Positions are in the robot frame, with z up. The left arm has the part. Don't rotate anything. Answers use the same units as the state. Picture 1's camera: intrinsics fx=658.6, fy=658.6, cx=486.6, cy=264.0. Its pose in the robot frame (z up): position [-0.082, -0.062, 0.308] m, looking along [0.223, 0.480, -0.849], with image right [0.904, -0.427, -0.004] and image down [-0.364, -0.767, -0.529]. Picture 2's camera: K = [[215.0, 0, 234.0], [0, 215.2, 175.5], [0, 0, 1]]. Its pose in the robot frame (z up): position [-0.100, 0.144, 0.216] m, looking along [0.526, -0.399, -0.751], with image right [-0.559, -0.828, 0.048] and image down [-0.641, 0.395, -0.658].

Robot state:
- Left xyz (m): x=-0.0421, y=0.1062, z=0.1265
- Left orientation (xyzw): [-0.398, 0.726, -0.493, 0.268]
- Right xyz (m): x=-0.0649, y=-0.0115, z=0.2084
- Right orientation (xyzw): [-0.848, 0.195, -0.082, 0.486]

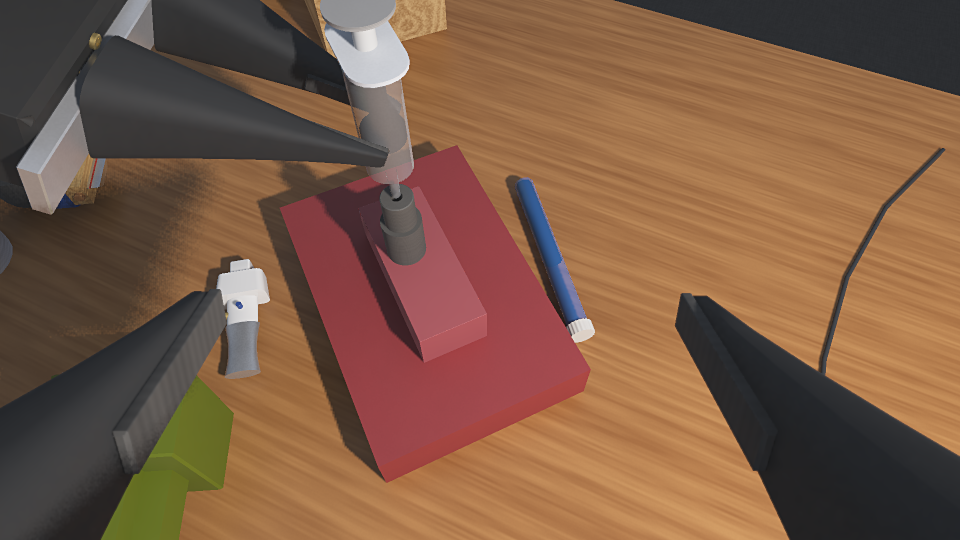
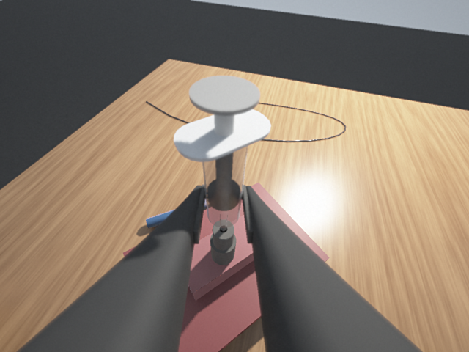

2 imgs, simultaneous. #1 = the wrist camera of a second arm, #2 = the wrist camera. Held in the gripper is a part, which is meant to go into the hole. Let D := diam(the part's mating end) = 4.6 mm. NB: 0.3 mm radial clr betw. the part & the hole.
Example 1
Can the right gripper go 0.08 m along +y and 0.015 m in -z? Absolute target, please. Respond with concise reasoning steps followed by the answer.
Now at x=-0.0649, y=-0.0115, z=0.2084
Move by x=0.0000, y=0.0800, z=-0.0150
x: -0.0649 + 0.0000 = -0.0649
y: -0.0115 + 0.0800 = 0.0685
z: 0.2084 - 0.0150 = 0.1934
Answer: x=-0.0649, y=0.0685, z=0.1934

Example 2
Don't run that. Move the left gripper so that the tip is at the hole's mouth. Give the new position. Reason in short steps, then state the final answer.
Now at x=-0.0421, y=0.1062, z=0.1265
Move by x=0.0000, y=0.0000, z=-0.0013
x: -0.0421 + 0.0000 = -0.0421
y: 0.1062 + 0.0000 = 0.1062
z: 0.1265 - 0.0013 = 0.1252
Answer: x=-0.0421, y=0.1062, z=0.1252
